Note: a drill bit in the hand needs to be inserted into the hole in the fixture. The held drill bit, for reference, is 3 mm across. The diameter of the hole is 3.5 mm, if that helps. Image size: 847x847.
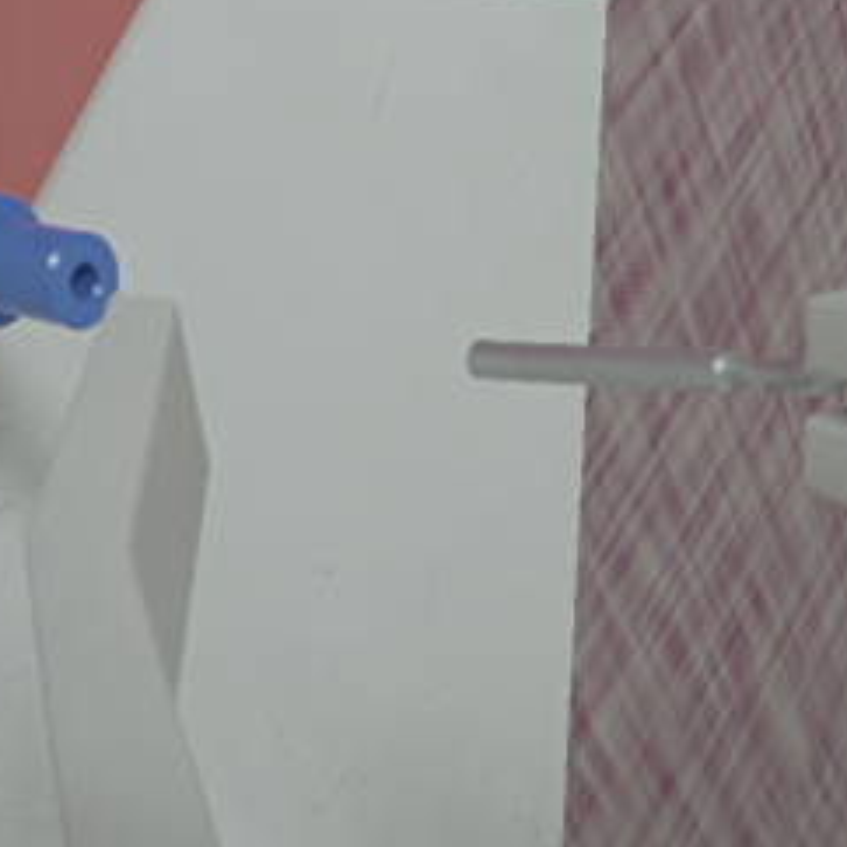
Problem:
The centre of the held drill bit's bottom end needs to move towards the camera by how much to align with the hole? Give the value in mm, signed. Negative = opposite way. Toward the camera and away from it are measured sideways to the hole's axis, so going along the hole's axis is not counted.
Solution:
0.0
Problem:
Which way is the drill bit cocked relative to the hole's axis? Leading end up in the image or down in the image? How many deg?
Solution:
Down, 5°
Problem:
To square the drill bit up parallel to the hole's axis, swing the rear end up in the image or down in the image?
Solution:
Down
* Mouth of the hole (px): (85, 281)
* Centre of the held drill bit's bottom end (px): (475, 359)
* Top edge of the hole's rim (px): (89, 263)
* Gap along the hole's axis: 44.0 mm
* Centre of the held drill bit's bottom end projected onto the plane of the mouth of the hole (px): (85, 281)
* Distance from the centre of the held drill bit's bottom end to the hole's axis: 0.0 mm
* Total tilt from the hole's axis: 6°
